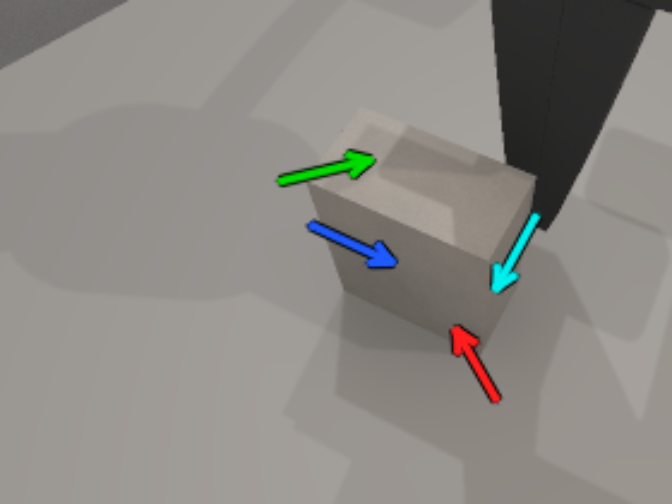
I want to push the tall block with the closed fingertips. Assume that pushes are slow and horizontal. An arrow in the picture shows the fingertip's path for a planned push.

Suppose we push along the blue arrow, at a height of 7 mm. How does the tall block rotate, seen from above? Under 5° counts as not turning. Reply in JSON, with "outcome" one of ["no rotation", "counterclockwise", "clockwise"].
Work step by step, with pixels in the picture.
The push goes from (311, 225) to (391, 262).
In the picture, it goes mostly right.
The center of mass is at (426, 241). Projected to the push's height, it's at (429, 279).
The push's line passes through the center of mass.
Pushing right, through the center of mass, slides it with almost no turn.
Answer: {"outcome": "no rotation"}
